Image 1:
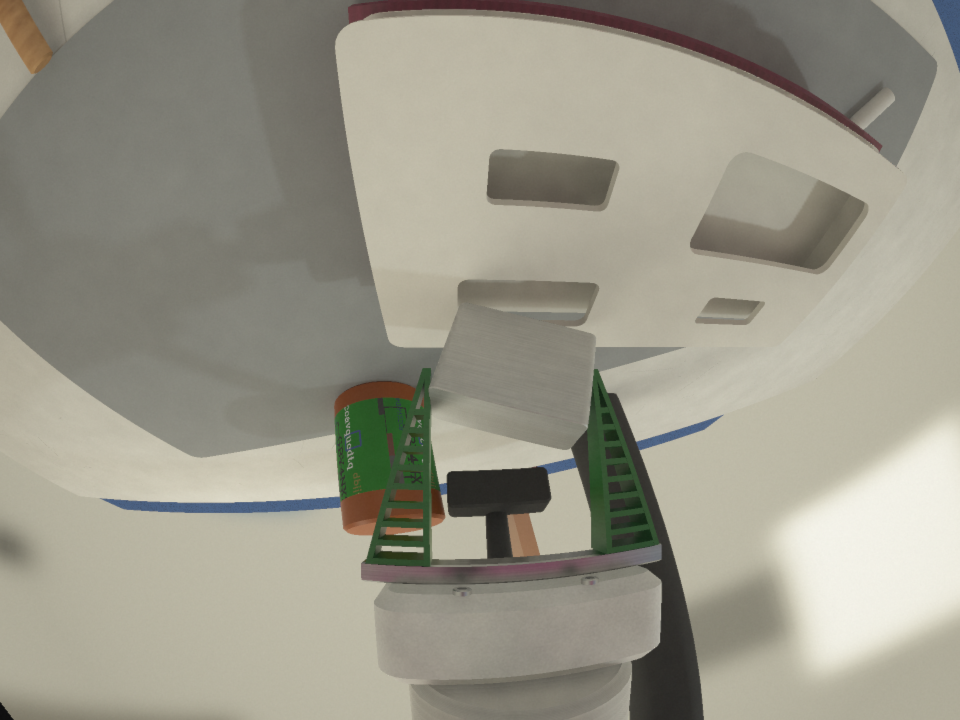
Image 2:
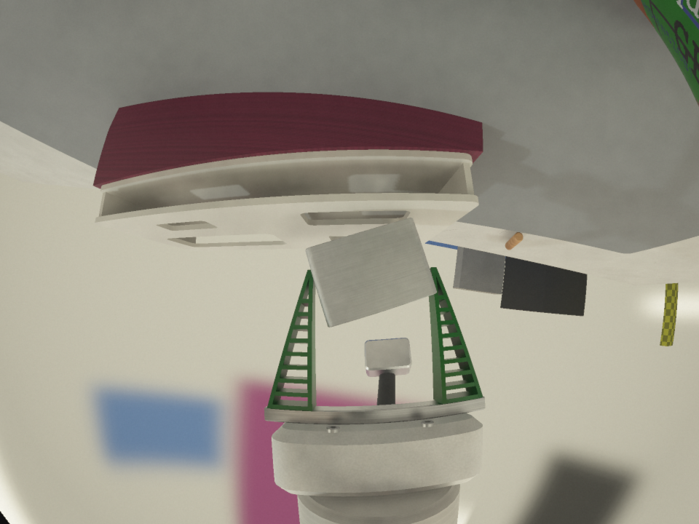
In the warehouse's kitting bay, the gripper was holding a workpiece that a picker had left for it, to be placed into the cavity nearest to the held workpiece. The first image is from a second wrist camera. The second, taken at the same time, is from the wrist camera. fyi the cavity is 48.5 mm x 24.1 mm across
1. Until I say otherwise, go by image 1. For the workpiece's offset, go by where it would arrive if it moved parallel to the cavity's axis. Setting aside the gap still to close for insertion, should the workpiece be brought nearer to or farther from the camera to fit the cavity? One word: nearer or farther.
nearer
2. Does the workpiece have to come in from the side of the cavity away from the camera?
Yes
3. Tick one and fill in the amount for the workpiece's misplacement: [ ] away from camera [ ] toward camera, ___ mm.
Away from camera, 5.1 mm
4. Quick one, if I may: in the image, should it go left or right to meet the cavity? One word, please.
right
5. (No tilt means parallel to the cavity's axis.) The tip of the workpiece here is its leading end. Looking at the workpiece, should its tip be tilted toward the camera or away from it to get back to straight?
toward
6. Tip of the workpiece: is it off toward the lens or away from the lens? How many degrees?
Away from the lens, 4°
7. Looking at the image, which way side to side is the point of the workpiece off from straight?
Right
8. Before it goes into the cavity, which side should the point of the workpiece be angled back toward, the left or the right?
It should be angled back toward the left.
